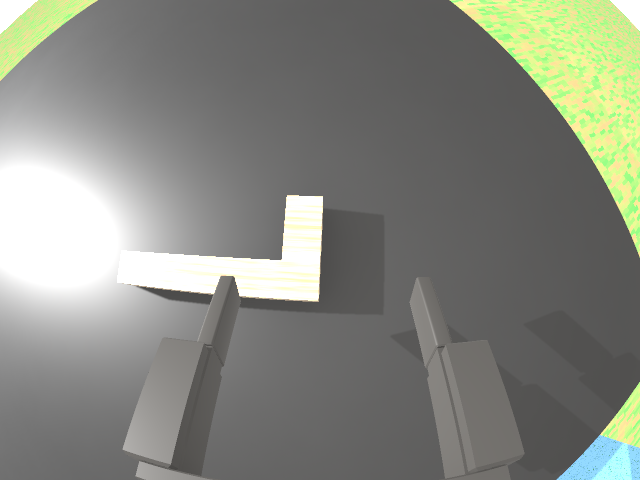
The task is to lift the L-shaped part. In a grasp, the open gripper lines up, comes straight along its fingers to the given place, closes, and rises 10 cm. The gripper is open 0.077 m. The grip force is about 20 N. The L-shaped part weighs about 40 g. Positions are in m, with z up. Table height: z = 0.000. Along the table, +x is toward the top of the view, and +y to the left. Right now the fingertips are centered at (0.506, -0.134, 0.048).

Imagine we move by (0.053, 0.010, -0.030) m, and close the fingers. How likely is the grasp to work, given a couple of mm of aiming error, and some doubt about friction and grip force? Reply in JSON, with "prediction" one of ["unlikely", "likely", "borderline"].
{"prediction": "likely"}

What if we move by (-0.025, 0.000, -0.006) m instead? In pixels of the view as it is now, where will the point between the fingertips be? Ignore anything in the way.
(325, 347)

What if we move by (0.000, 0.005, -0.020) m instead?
(315, 293)

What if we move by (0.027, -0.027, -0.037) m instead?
(372, 248)
